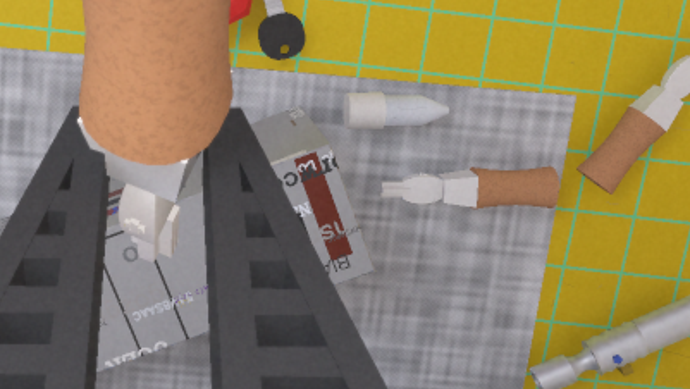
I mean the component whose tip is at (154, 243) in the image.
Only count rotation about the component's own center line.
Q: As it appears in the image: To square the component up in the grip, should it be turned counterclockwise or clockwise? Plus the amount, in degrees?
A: 24 degrees counterclockwise
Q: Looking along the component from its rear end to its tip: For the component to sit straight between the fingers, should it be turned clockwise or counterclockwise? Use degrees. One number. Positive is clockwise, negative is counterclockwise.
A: -24
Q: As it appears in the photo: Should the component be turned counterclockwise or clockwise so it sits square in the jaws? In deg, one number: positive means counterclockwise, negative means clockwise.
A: 24
